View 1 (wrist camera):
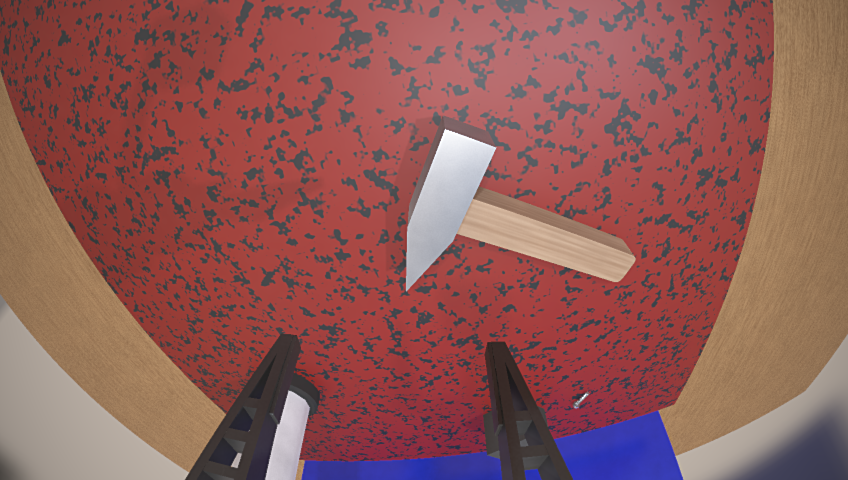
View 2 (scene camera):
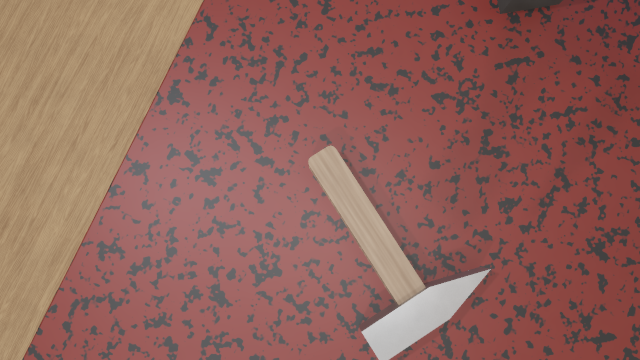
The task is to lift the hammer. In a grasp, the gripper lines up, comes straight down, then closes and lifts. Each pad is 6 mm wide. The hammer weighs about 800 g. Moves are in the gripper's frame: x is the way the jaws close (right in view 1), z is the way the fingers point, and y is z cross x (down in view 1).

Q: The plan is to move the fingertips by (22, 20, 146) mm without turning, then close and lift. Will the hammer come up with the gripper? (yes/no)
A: yes
